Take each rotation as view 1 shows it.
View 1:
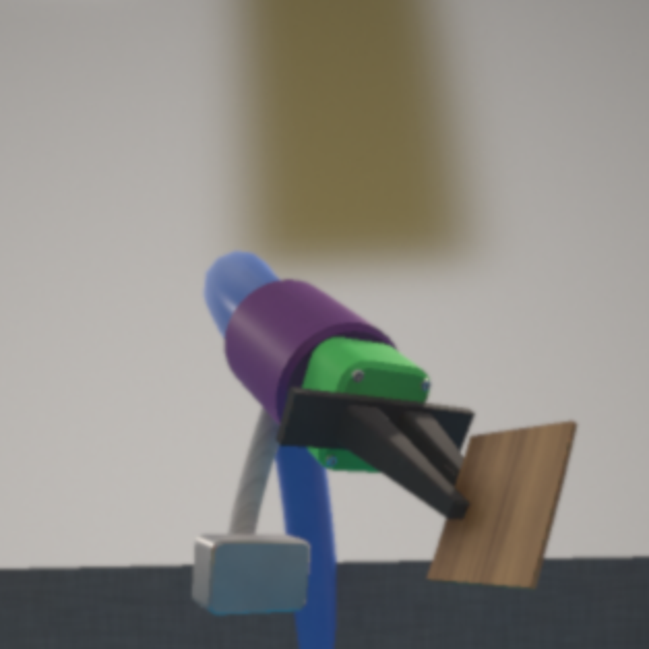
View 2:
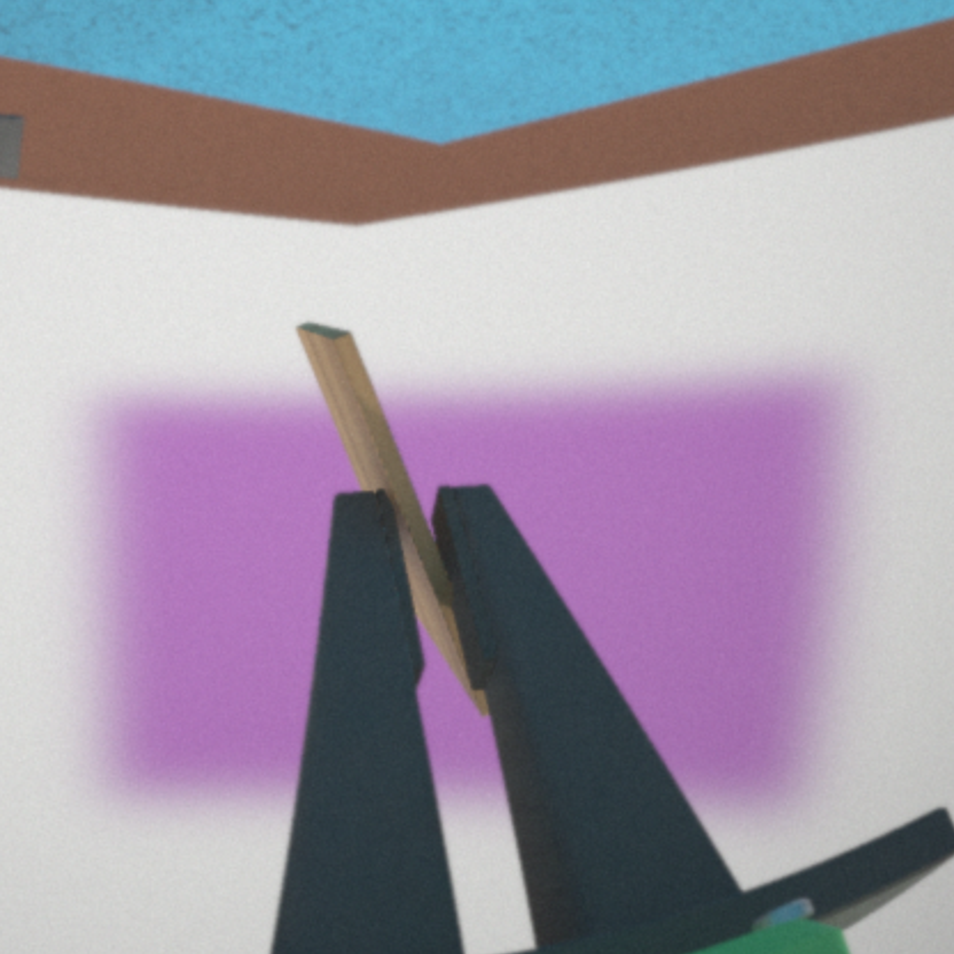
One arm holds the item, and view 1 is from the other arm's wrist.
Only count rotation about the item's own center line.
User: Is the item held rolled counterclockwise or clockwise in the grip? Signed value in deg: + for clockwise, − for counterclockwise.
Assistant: 22

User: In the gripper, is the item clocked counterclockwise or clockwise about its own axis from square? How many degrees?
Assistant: clockwise, 22 deg
